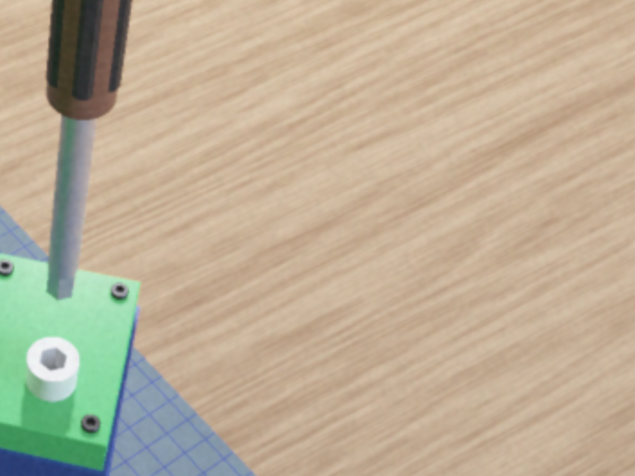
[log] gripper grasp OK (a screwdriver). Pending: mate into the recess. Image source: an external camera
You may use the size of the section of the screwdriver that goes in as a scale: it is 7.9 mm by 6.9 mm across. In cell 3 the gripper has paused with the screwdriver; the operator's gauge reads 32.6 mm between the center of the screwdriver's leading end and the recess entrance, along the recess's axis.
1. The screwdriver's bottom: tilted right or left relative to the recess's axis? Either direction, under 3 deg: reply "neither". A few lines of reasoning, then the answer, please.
Bottom at [60, 289]
50 mm back along its center line: [74, 163]
If it were straight, that would be at [73, 162]
The difference has a component of 0.4 px right
At about 4.35 px/mm, that's 0.4 / 4.35 = 0.1 mm
Its back end leans asin(0.1 / 50) = 0° that way
So: neither
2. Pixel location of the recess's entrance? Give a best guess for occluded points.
[53, 359]
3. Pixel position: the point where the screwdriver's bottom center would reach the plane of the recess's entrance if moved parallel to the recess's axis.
[53, 359]
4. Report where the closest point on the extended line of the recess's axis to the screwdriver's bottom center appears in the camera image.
[60, 289]
